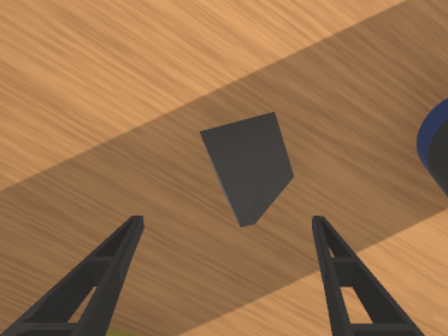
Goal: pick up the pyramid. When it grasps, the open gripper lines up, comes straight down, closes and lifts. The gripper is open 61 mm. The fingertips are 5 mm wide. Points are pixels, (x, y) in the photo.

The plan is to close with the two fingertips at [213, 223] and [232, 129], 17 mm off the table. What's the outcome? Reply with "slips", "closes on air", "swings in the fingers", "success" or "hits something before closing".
slips
